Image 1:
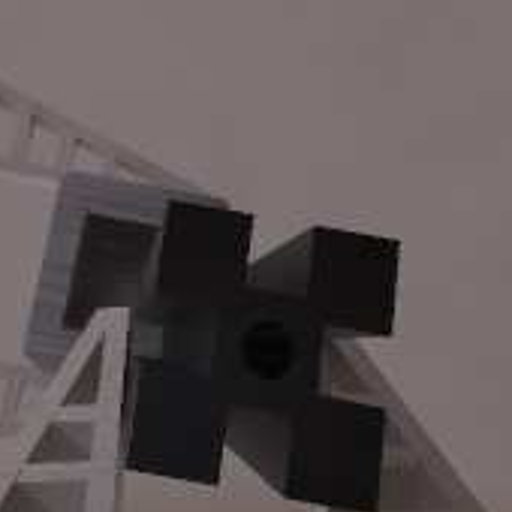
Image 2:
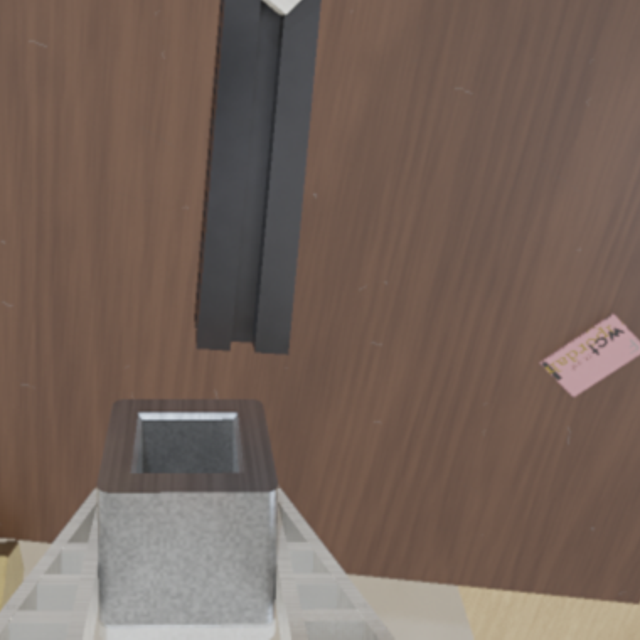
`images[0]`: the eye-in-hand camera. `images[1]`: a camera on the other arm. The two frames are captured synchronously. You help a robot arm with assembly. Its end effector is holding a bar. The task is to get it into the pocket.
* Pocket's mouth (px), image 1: (129, 277)
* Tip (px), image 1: (186, 347)
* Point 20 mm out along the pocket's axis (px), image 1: (124, 257)
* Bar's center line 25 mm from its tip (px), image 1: (195, 347)
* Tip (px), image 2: (238, 335)
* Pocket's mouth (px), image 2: (187, 440)
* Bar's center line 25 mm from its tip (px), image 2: (251, 191)
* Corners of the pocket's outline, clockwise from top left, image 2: (142, 415), (233, 415), (239, 470), (135, 470)
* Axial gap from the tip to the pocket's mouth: 13.4 mm
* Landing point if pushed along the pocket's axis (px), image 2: (237, 408)
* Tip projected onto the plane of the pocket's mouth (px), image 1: (186, 356)
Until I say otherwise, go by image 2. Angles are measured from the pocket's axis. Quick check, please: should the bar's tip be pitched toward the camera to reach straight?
No
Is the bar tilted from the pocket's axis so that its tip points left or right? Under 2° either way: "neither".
Left
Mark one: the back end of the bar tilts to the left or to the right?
right
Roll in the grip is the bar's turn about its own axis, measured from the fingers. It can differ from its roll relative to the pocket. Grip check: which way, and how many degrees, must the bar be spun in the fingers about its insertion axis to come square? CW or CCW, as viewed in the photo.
CCW 11°
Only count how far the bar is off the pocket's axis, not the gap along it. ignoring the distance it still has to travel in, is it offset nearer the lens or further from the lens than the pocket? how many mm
further from the lens, 10.3 mm
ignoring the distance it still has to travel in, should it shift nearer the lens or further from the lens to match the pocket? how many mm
nearer the lens, 10.3 mm
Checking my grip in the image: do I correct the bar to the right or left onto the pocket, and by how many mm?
Left, 8.2 mm
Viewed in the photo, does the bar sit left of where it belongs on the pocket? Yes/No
No
